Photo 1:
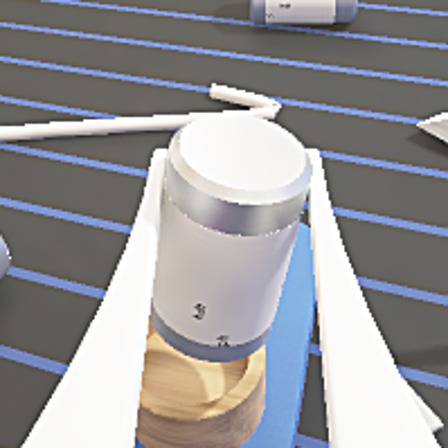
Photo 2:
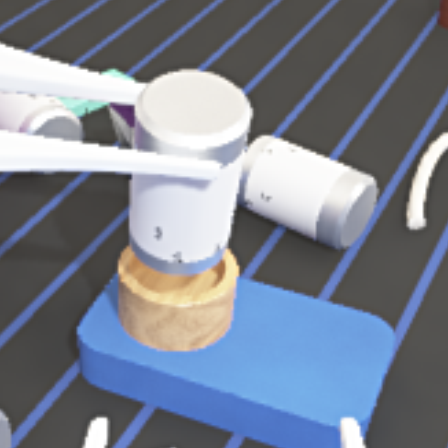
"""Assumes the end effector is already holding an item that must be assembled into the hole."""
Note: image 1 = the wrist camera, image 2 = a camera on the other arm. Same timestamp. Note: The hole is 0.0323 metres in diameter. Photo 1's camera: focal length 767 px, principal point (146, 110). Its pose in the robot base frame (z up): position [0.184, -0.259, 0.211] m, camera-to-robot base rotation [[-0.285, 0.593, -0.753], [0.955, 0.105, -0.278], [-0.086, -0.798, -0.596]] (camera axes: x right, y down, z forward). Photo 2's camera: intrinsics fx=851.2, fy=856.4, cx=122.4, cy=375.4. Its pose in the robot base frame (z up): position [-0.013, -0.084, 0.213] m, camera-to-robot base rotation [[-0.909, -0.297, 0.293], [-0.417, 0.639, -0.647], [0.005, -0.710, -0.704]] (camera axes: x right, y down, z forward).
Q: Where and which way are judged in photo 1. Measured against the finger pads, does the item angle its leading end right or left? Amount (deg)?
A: left, 10°
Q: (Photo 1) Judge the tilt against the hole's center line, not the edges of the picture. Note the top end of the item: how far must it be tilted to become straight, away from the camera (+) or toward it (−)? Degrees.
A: -3°
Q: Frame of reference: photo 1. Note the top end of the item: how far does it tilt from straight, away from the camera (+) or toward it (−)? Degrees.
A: 3°
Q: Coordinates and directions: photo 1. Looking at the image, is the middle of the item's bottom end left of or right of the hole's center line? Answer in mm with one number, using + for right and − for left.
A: +5.8
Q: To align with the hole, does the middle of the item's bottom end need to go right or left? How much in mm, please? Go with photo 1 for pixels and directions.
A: left, 5.8 mm
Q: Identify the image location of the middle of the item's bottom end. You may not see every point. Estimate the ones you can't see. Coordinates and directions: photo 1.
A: (208, 316)
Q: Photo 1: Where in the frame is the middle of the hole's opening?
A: (188, 349)
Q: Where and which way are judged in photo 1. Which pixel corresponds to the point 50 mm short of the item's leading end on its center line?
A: (239, 161)
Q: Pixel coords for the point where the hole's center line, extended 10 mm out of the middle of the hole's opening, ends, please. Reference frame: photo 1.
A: (186, 325)
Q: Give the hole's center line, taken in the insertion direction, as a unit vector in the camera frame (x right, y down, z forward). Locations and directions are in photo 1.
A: [0.09, 0.80, 0.60]
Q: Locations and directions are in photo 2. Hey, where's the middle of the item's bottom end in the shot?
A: (177, 242)
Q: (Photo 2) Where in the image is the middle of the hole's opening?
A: (177, 265)
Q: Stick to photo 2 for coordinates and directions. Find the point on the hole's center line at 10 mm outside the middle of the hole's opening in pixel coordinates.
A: (179, 241)
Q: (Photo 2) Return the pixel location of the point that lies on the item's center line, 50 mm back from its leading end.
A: (192, 112)
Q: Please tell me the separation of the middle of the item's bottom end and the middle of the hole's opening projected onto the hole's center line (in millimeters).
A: 13.5 mm
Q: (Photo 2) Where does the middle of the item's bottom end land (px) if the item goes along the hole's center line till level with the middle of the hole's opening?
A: (175, 276)
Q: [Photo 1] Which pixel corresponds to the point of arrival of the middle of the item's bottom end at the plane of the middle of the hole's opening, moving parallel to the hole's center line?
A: (210, 348)
